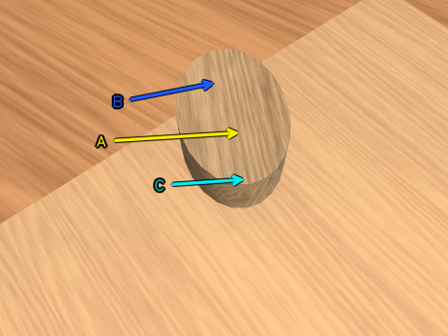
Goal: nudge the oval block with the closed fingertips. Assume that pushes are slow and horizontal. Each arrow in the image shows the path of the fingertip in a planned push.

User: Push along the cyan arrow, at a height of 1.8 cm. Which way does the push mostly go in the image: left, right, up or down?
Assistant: right

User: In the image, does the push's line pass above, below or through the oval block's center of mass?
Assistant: Below it

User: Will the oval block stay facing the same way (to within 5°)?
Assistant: No.
